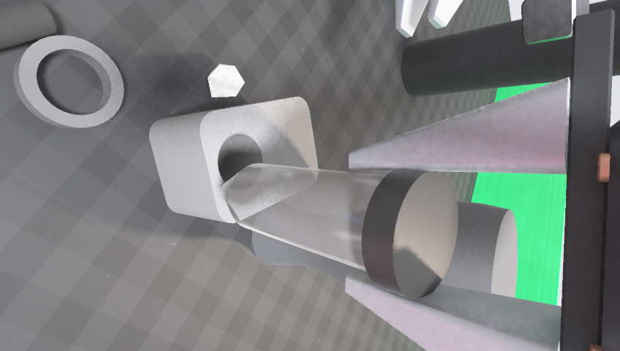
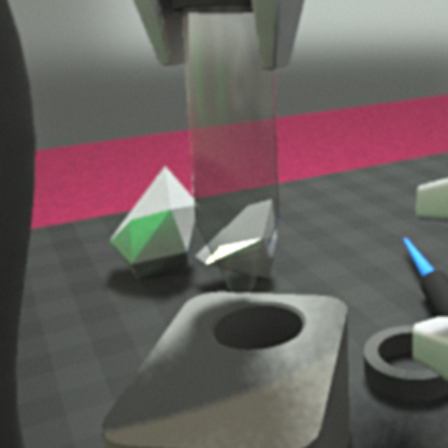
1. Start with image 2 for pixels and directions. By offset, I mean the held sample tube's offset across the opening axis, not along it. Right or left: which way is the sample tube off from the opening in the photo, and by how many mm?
Left, 5 mm
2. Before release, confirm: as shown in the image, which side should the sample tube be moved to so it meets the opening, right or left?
Right
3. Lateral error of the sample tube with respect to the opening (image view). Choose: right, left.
Left
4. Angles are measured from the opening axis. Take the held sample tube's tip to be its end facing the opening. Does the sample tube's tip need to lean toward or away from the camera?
It needs to lean away from the camera.
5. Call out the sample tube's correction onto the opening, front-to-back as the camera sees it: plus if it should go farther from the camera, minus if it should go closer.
-17 mm
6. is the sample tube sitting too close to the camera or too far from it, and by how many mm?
too far from the camera, 17 mm
